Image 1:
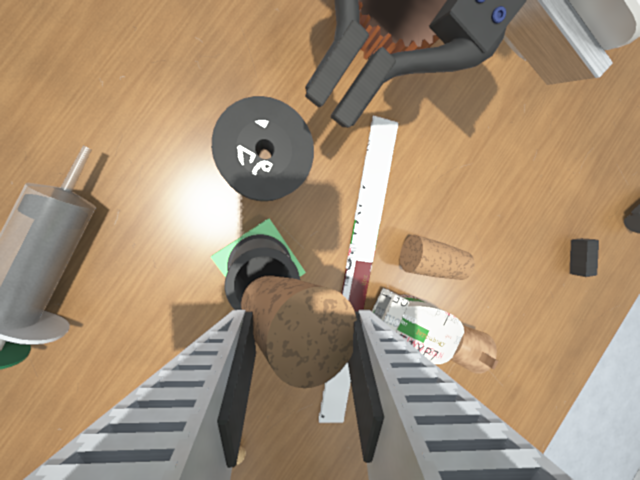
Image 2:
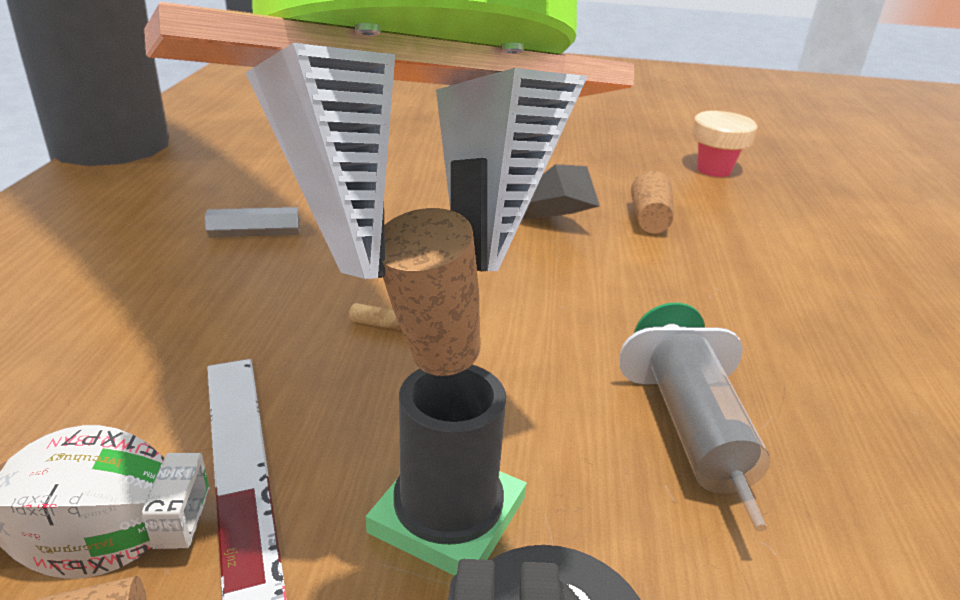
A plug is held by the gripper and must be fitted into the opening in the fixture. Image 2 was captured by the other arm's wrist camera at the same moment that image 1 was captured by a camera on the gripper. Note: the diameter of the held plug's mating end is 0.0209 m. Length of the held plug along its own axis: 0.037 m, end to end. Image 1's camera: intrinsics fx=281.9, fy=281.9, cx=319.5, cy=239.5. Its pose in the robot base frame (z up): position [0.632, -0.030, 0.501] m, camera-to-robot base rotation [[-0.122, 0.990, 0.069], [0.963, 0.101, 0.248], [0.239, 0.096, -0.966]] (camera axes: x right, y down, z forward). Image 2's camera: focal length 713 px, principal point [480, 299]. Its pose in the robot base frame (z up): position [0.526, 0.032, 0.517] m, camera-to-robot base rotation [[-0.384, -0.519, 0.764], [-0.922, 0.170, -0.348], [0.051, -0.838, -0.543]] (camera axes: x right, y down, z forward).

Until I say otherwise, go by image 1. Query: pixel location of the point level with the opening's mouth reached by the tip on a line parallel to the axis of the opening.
[265, 291]
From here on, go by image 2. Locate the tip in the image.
[446, 349]
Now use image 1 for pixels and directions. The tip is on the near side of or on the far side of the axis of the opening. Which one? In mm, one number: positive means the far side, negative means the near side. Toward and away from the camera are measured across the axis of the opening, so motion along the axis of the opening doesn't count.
3
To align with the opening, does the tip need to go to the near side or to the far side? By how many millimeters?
near side, 3 mm
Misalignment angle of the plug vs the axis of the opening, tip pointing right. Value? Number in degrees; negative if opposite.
-14
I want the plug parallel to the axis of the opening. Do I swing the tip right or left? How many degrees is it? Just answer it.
right, 14 degrees
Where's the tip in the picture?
[267, 302]
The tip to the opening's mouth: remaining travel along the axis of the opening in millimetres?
13 mm
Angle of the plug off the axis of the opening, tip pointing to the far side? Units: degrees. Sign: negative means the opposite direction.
2
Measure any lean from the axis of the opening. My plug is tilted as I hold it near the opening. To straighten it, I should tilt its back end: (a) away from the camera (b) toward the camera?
a
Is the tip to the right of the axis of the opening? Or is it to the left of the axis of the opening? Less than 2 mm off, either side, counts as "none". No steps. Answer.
none
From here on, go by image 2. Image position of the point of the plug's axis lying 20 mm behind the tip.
[434, 292]
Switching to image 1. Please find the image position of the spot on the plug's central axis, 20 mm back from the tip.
[289, 317]
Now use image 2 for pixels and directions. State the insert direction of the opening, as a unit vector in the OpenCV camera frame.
[-0.05, 0.84, 0.54]
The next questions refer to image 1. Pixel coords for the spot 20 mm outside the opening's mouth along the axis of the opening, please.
[266, 300]
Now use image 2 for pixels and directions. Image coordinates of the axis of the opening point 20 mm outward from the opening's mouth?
[455, 331]
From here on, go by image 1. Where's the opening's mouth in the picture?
[263, 284]
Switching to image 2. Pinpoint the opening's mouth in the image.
[452, 393]
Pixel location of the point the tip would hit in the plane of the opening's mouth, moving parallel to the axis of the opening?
[445, 388]
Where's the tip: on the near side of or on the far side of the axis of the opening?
far side
